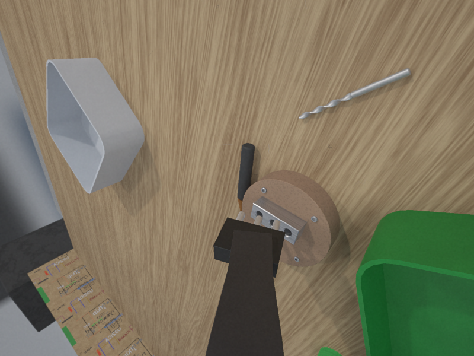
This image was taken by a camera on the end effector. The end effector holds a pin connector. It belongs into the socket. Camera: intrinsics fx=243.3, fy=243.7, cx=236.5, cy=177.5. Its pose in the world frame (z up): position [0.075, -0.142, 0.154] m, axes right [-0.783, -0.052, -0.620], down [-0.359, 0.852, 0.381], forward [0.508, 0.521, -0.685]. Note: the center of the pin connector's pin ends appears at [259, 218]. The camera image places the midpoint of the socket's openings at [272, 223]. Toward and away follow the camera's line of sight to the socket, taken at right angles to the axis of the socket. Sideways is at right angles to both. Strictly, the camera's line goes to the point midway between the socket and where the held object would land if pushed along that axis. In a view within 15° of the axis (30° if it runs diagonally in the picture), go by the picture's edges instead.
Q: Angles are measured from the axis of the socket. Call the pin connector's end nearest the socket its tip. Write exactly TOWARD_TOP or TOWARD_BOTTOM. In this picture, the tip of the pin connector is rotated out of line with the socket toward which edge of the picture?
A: TOWARD_TOP
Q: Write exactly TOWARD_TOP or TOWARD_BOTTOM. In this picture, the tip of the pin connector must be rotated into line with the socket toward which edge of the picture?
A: TOWARD_BOTTOM
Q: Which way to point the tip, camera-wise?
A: Toward the camera.
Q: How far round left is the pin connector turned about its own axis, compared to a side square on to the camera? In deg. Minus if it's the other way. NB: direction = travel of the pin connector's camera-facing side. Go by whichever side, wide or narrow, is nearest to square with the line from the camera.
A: 9
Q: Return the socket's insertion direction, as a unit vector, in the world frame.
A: [0.00, 0.00, -1.00]
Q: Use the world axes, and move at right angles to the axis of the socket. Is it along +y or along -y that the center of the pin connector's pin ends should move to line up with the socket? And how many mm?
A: +y, 10.1 mm
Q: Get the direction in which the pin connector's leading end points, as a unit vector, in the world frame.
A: [0.35, -0.11, -0.93]
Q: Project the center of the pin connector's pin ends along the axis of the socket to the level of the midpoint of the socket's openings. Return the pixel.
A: [268, 209]
